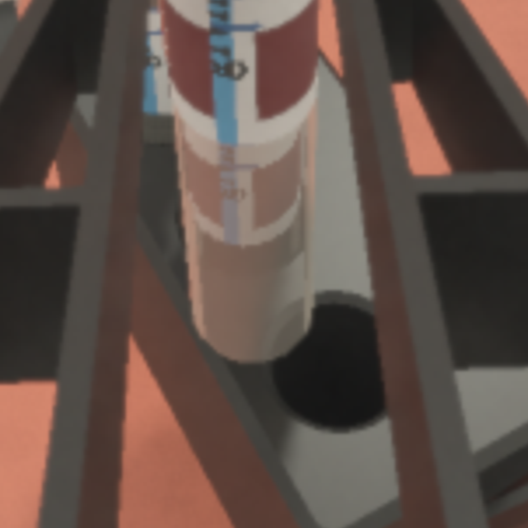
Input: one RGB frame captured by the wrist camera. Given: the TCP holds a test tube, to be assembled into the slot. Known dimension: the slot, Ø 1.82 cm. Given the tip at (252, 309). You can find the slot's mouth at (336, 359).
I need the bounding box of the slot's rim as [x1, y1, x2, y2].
[270, 299, 402, 423]
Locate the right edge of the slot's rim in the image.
(403, 360)
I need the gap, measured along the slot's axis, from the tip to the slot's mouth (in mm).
9
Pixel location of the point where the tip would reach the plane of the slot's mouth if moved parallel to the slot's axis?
(253, 340)
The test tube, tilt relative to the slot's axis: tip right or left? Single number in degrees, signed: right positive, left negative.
0
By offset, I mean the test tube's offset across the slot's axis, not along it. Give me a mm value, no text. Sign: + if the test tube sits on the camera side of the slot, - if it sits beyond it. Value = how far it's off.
-2
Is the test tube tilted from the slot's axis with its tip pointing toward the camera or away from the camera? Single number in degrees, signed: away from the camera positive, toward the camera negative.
0
